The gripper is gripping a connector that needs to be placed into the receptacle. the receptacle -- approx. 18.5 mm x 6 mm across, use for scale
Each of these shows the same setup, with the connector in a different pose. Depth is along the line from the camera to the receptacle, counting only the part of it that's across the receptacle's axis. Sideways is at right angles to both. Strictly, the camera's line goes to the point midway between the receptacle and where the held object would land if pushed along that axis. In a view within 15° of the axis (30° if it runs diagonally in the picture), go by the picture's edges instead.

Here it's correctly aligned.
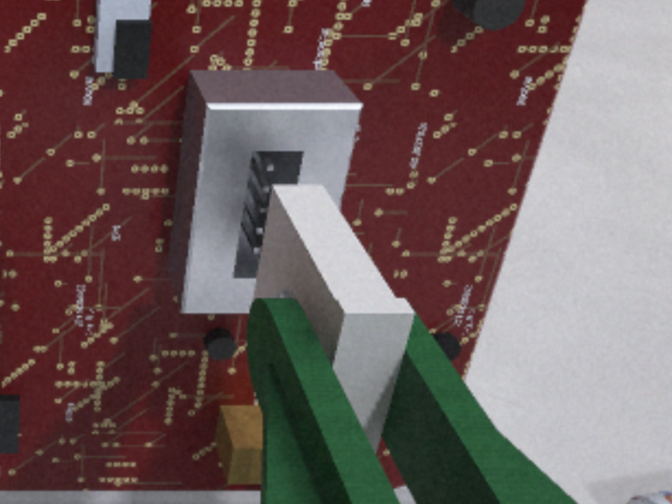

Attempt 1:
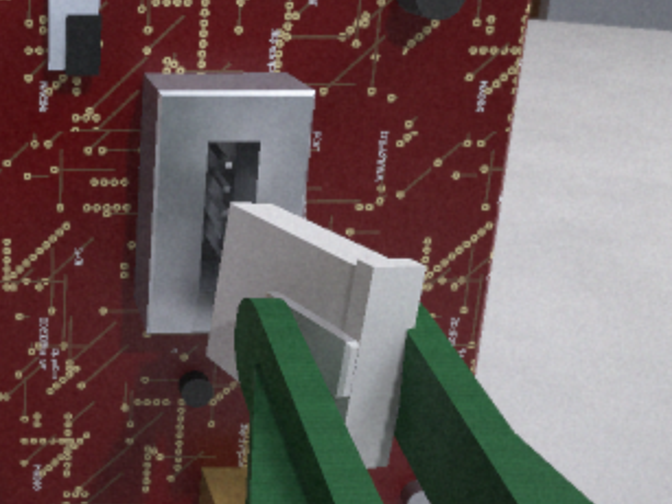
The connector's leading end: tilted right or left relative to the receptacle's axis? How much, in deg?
19° left
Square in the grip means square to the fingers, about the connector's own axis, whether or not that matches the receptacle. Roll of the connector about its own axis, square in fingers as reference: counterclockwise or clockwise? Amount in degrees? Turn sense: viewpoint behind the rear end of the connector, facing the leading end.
7° clockwise
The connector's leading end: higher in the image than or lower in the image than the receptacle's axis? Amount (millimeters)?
6 mm lower
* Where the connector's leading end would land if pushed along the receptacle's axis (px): (228,265)
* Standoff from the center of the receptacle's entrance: 3 mm

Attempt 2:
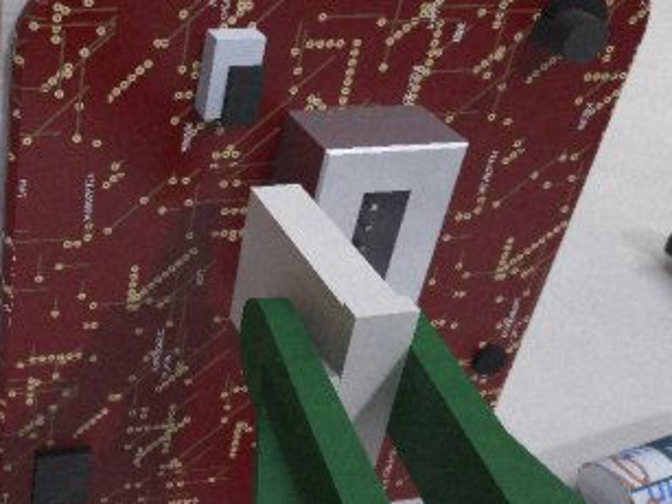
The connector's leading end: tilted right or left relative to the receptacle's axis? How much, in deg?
0°
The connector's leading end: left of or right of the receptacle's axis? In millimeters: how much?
9 mm left
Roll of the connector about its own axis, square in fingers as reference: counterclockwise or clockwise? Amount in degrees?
0°
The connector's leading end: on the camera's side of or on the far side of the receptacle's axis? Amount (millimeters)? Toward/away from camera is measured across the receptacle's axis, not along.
13 mm to the camera's side
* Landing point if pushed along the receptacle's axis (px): (253,239)
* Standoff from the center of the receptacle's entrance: 2 mm
